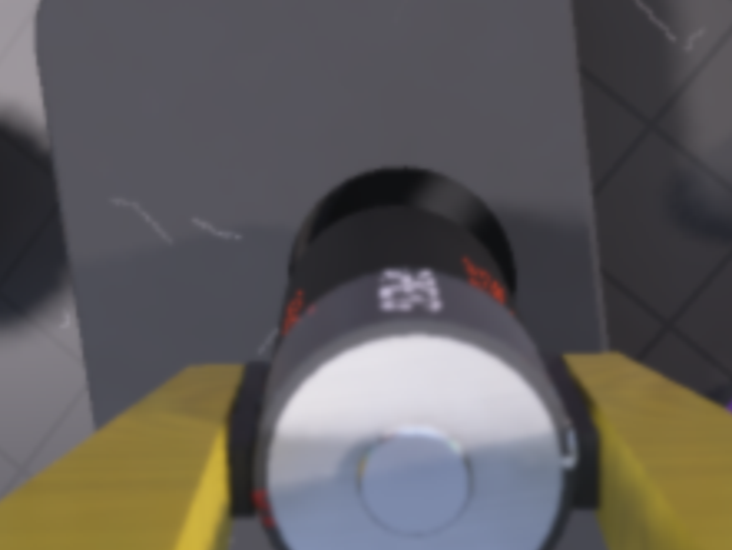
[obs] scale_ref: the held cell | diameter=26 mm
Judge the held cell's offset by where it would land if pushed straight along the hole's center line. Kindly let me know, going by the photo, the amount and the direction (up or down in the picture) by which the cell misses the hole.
Down, 2.9 mm
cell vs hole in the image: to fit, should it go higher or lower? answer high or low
high
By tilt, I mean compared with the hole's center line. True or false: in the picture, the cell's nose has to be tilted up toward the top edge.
False
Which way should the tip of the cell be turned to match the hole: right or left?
Right
